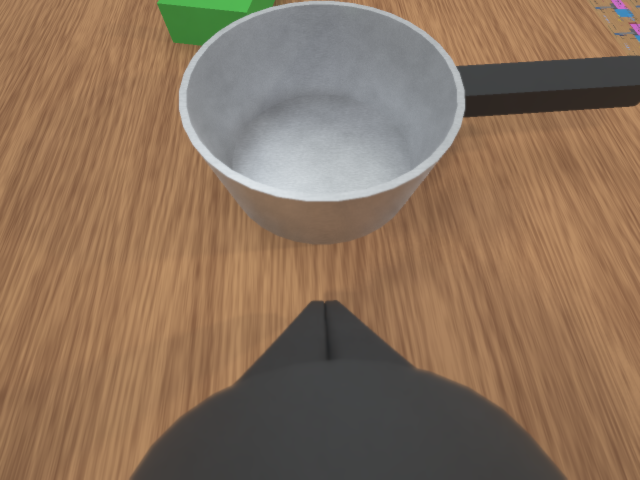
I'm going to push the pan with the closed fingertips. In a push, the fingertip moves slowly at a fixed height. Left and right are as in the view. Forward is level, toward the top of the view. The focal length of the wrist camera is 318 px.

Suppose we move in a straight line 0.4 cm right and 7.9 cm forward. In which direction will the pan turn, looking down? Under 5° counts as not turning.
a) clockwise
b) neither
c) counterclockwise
b
